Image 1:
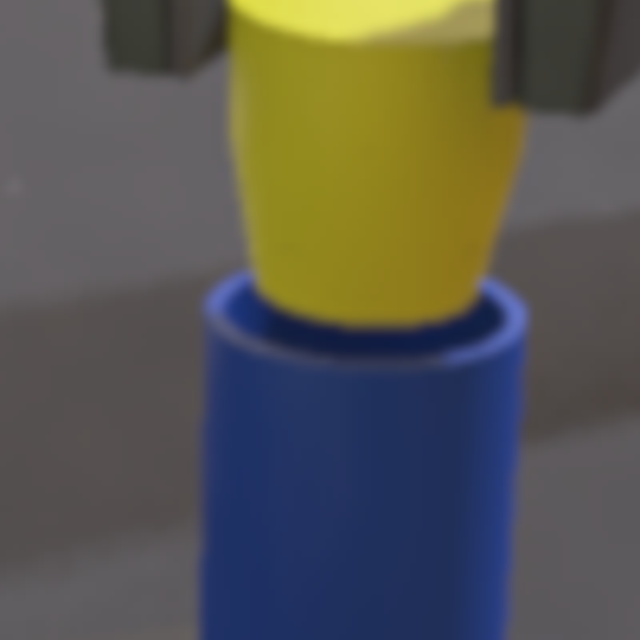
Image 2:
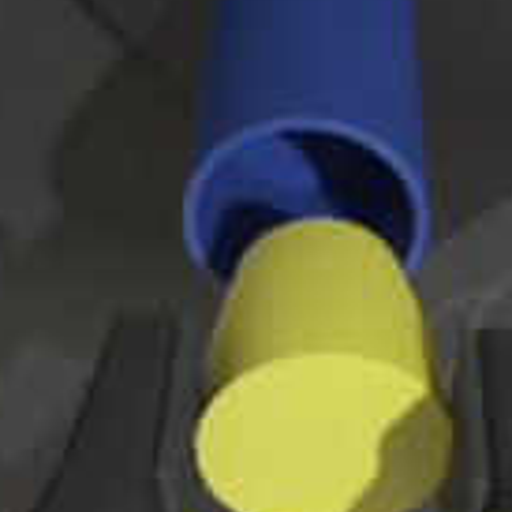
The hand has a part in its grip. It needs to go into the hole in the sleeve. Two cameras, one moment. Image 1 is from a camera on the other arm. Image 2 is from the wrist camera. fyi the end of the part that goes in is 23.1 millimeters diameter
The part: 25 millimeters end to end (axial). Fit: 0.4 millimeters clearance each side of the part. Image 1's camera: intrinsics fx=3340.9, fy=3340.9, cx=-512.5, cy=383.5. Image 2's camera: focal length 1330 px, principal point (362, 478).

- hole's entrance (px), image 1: (364, 311)
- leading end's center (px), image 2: (318, 287)
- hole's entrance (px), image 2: (305, 226)
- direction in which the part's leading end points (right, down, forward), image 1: [0.04, 0.92, 0.40]
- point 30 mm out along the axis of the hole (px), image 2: (299, 416)
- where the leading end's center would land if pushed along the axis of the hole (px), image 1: (363, 332)
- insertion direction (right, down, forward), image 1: [0.06, 0.93, 0.37]
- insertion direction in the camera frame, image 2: [-0.01, -0.72, 0.70]
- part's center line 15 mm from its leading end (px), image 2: (322, 381)
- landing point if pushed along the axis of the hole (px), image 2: (319, 263)
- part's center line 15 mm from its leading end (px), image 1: (378, 112)
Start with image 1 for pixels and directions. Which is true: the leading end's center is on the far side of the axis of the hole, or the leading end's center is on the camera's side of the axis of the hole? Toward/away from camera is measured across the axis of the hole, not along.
camera's side
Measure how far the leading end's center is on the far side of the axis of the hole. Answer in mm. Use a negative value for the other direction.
-5.0
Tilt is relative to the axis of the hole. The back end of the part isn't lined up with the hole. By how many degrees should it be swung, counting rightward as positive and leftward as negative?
-2°
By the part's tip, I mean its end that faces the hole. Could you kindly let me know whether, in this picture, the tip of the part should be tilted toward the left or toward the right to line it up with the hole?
The tip should be tilted toward the right.
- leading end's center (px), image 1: (365, 282)
